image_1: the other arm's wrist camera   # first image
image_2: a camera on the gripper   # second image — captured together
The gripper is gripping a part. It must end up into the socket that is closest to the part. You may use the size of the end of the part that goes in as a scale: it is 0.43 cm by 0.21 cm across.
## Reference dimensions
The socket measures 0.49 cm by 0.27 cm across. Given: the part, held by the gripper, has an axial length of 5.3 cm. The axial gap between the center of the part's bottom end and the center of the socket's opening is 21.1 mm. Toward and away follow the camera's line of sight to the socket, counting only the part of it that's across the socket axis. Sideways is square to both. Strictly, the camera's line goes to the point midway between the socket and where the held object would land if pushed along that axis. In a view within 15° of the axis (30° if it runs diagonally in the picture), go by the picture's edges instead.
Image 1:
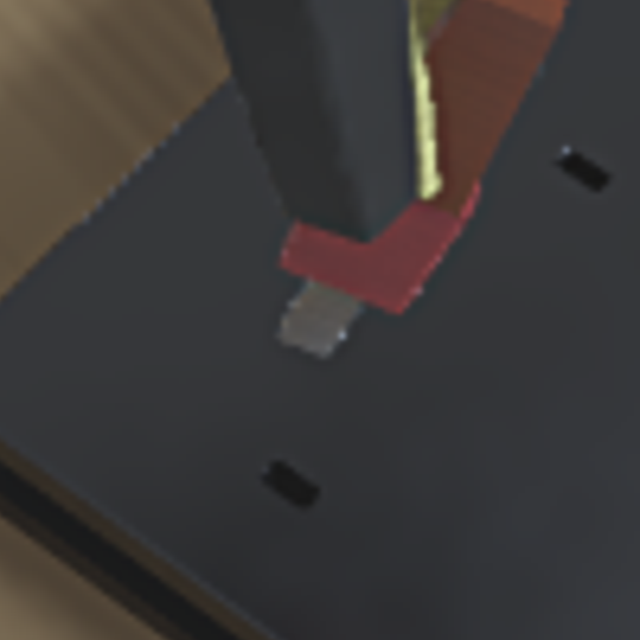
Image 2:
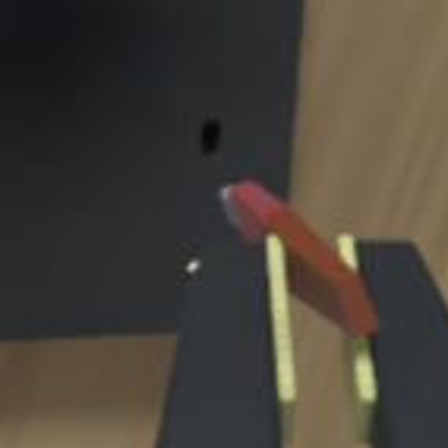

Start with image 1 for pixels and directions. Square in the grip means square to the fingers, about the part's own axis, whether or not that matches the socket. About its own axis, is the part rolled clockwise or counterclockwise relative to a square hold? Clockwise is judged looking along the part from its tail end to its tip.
Counterclockwise

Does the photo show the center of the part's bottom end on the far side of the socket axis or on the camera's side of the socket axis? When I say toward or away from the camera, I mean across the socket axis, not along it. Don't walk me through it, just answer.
Far side

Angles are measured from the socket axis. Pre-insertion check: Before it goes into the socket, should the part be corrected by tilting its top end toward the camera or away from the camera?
Its top end should be tilted 7° away from the camera.

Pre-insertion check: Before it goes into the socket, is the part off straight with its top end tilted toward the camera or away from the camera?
Its top end is tilted 7° toward the camera.

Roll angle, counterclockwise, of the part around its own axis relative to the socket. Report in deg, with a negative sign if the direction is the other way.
22

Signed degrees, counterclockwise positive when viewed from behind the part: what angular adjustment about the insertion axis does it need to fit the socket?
-22

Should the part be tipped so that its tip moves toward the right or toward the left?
Its tip should move toward the right.

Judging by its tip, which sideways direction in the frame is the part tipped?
Left
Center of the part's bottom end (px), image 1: [305, 337]
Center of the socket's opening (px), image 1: [290, 483]
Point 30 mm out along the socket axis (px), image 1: [309, 298]
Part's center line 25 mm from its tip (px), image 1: [391, 198]
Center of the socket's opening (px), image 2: [211, 138]
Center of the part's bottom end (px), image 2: [231, 203]
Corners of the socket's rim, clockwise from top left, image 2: [202, 122], [221, 121], [219, 154], [200, 155]
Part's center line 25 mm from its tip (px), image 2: [279, 243]
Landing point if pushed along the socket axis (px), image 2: [199, 145]
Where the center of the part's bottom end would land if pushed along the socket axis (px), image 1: [292, 463]

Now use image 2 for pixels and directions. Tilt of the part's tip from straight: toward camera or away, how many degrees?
Away, 11°

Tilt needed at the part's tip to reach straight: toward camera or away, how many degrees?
Toward, 11°
